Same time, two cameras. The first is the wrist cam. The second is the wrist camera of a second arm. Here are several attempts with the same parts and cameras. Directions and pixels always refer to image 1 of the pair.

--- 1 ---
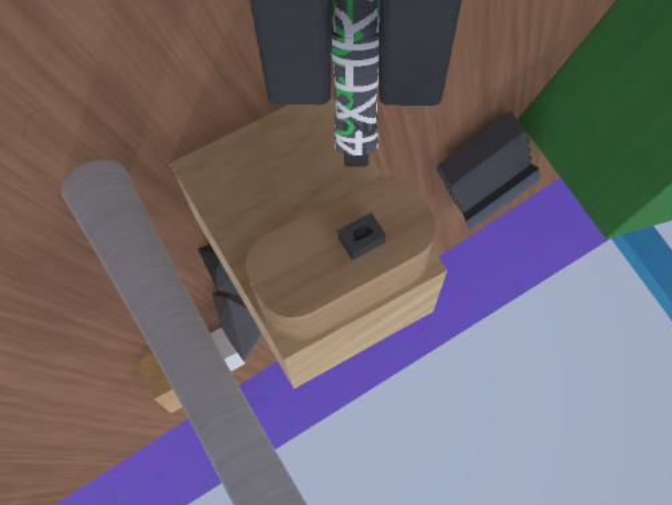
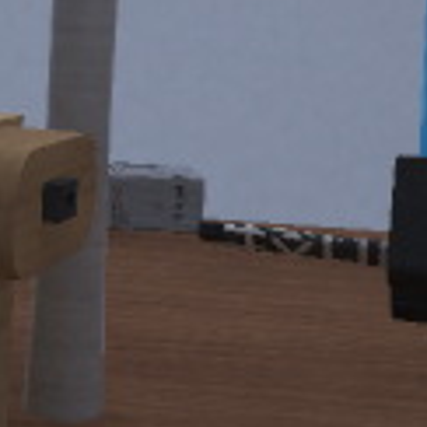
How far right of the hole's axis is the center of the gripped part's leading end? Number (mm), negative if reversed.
-1.5

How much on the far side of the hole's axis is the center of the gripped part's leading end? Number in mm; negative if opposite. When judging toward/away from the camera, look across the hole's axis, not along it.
2.4
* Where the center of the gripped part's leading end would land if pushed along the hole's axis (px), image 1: [355, 223]
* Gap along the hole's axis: 24.5 mm

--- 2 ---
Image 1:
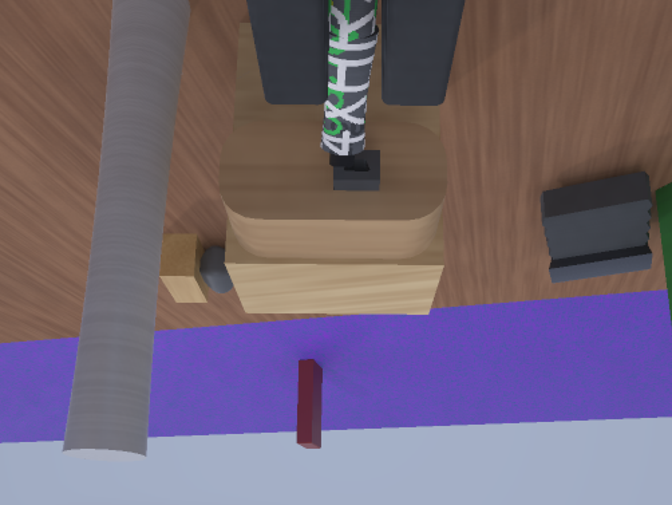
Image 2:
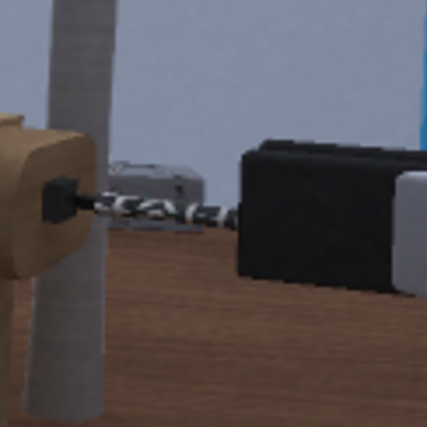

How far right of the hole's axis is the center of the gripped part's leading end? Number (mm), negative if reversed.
-3.1

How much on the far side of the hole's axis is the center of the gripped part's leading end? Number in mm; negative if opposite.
0.4
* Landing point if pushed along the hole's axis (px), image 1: [341, 163]
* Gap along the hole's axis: 0.3 mm

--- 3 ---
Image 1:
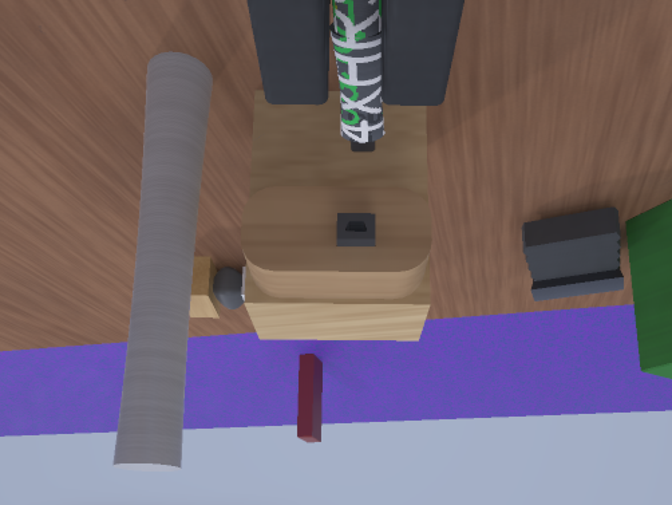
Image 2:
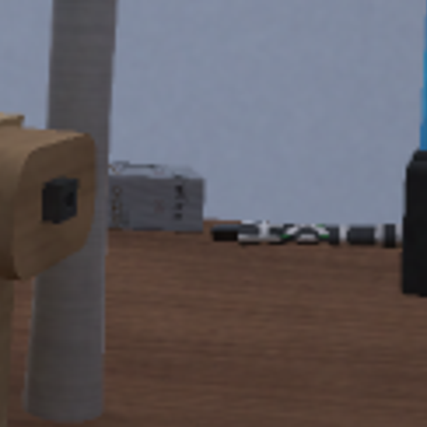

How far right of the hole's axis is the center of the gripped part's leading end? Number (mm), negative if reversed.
1.1

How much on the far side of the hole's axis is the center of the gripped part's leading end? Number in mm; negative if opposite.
2.7
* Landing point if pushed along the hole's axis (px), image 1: [361, 216]
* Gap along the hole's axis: 27.1 mm

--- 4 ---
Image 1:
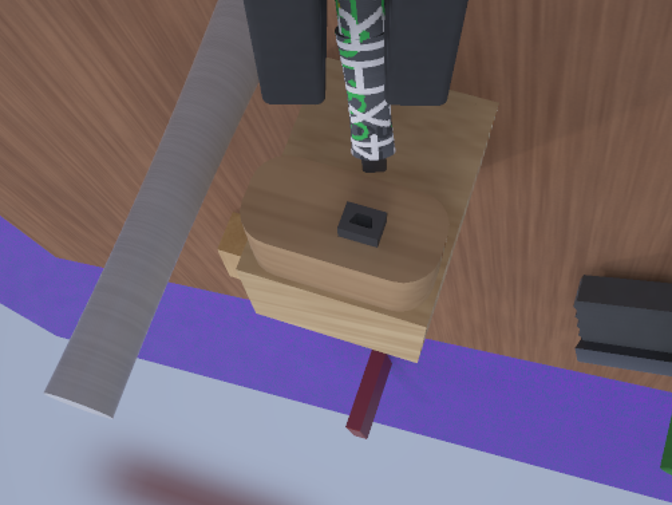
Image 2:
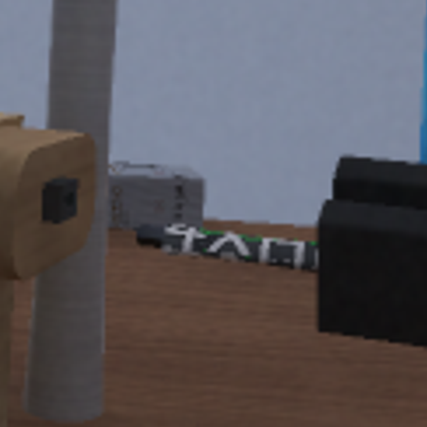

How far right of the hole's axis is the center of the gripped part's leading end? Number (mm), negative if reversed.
2.7

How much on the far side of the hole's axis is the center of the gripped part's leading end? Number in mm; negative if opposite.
3.9
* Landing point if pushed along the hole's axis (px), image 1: [374, 204]
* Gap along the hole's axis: 13.6 mm

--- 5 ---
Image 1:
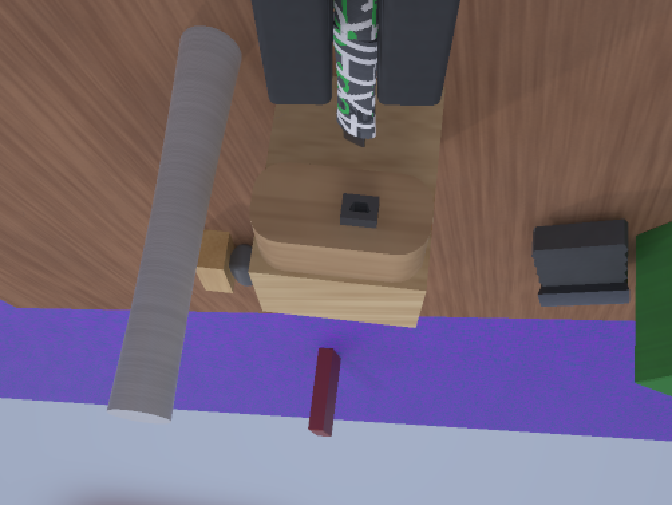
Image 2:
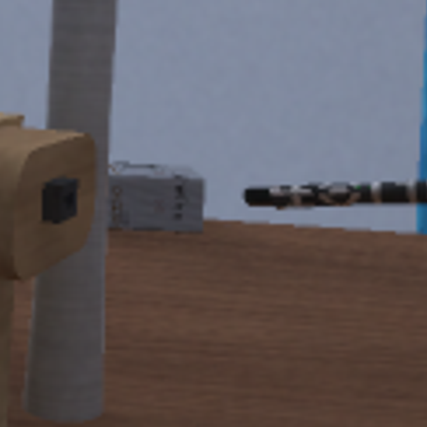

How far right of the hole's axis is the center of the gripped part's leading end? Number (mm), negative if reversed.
-1.1

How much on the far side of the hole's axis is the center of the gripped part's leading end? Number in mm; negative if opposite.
-3.6
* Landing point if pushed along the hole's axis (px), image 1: [355, 219]
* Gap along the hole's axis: 32.3 mm

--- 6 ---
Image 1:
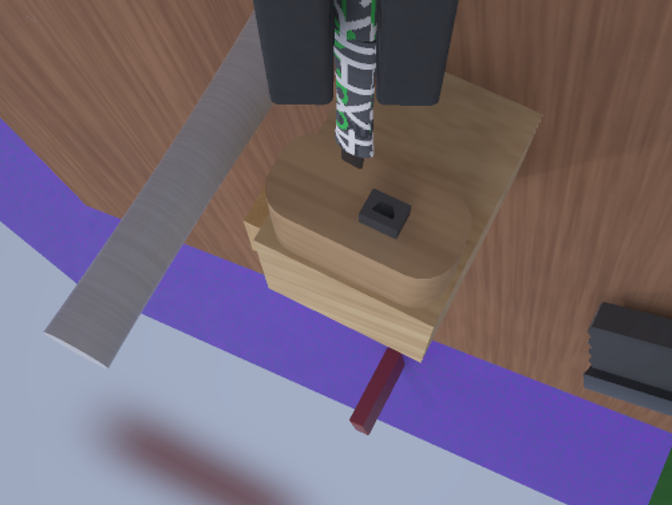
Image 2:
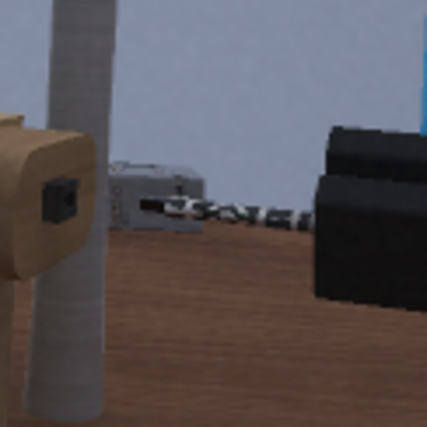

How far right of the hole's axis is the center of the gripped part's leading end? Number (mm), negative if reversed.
-6.9

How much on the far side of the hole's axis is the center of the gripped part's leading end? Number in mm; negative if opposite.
3.6
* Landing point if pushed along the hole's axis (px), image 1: [354, 193]
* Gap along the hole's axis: 11.9 mm
